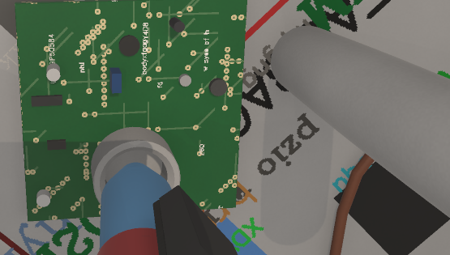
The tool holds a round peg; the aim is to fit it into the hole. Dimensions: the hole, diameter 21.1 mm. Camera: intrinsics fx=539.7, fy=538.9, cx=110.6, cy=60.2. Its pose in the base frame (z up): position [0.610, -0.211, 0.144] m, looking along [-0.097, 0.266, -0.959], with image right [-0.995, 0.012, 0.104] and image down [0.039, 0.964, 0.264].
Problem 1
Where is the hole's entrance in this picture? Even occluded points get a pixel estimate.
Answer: (137, 181)
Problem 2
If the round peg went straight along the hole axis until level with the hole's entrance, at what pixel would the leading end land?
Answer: (129, 158)
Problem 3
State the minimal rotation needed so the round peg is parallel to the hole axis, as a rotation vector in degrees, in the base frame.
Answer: [5, -6, 0]
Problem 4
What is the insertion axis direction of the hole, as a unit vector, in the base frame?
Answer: [0.00, 0.00, -1.00]
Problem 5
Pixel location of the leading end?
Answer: (135, 176)
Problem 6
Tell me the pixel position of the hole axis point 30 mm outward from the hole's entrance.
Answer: (153, 233)
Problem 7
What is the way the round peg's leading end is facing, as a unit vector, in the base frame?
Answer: [-0.10, -0.08, -0.99]
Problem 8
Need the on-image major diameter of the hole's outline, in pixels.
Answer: 63 px
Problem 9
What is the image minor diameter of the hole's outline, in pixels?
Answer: 56 px
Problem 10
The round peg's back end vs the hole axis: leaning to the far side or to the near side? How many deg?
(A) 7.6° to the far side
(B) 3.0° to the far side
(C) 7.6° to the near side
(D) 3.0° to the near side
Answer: B
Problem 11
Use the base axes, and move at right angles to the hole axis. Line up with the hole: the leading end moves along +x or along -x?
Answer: -x
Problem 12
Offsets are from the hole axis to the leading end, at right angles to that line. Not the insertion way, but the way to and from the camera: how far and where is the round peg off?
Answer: 9 mm too close to the camera
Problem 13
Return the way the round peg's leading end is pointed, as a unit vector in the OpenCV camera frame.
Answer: [0.00, -0.35, 0.94]
